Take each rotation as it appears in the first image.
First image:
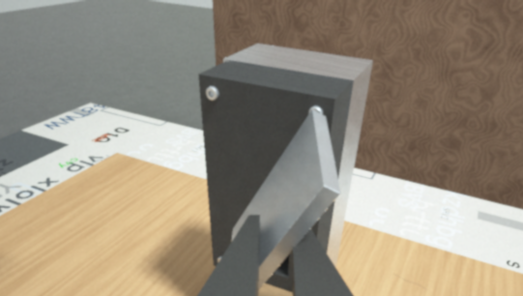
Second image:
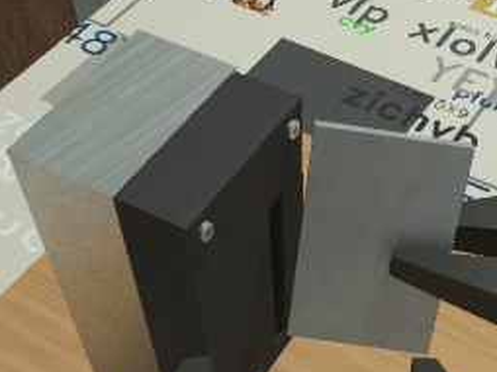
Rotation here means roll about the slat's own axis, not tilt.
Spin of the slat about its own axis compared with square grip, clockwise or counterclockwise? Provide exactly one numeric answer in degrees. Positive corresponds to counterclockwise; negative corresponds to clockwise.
-29
